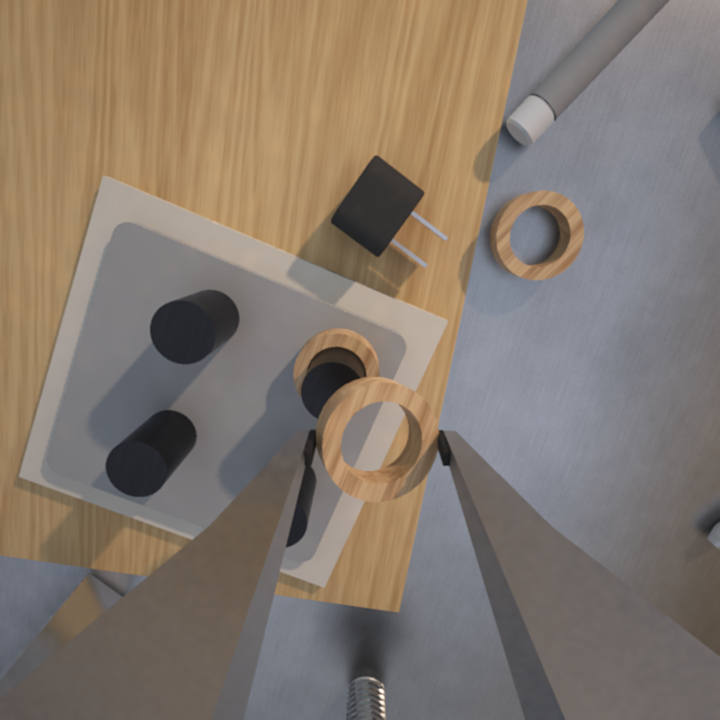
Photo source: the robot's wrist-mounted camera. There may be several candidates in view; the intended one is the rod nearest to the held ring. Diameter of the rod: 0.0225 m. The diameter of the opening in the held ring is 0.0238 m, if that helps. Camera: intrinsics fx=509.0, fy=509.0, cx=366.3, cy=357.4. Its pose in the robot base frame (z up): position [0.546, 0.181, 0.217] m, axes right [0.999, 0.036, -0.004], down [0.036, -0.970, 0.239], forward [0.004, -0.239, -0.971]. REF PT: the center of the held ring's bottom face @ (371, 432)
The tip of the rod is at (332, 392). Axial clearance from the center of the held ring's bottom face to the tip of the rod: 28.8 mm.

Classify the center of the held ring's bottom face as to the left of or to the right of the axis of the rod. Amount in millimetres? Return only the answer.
Right, 13.9 mm

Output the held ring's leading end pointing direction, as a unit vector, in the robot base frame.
[-0.26, -0.13, -0.96]

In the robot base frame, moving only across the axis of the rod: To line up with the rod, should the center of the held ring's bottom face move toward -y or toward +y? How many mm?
+y, 2.9 mm

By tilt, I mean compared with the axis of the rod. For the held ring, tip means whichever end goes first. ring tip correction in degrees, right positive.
14

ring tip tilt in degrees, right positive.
-14

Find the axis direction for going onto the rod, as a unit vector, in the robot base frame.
[0.00, 0.00, -1.00]

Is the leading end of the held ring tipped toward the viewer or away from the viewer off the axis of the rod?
Away

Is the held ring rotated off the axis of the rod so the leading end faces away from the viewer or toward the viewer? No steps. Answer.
Away

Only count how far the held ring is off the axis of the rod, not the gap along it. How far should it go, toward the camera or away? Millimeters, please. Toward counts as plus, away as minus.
+1.9 mm
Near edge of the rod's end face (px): (335, 362)
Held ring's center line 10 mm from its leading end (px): (380, 441)
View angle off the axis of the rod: 18°
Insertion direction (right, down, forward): [0.00, -0.24, 0.97]
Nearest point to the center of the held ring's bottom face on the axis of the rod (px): (325, 422)
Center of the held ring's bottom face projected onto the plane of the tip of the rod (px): (371, 401)
